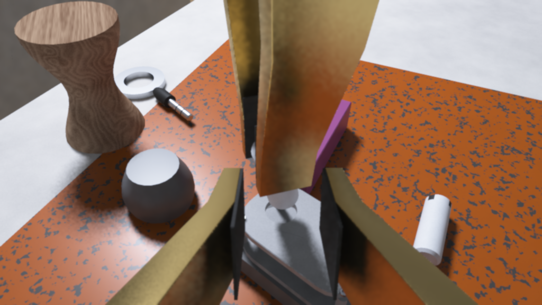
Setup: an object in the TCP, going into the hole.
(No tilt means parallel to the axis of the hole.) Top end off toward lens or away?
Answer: toward

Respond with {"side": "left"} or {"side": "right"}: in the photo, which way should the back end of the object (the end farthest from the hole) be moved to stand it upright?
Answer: {"side": "right"}

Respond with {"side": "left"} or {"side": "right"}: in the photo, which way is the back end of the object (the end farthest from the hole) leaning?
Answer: {"side": "left"}

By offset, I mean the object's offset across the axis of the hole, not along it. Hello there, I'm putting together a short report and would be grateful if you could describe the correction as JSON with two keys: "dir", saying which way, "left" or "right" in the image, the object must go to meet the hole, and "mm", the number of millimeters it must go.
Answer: {"dir": "left", "mm": 0.9}

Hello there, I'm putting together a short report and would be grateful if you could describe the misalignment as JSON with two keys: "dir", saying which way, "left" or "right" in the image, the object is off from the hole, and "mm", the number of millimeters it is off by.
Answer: {"dir": "right", "mm": 0.9}

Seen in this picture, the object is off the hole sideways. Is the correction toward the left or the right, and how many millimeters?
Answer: Toward the left, 0.9 mm
